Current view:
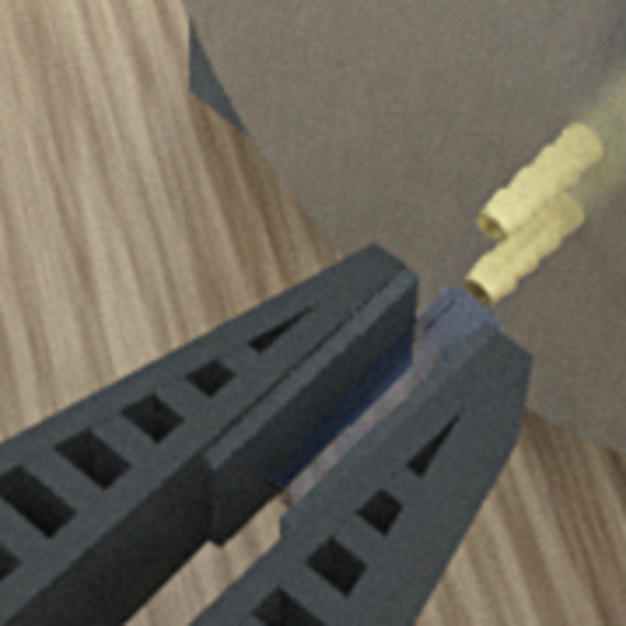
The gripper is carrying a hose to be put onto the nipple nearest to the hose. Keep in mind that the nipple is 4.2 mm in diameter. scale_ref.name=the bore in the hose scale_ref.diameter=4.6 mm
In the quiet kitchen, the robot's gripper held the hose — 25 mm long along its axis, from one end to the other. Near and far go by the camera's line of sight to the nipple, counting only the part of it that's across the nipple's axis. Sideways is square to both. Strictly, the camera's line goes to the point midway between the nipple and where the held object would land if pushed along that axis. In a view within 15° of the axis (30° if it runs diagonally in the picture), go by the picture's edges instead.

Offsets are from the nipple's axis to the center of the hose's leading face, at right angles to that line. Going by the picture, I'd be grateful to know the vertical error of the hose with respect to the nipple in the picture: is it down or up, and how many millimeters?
Down, 1 mm
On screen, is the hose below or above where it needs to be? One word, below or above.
below
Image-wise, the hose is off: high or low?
Low
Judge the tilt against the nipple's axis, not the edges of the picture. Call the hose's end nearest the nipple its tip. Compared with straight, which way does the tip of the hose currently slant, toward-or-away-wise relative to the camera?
Toward the camera
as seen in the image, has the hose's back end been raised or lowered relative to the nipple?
it's been lowered.
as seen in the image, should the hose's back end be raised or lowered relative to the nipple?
it should be raised.
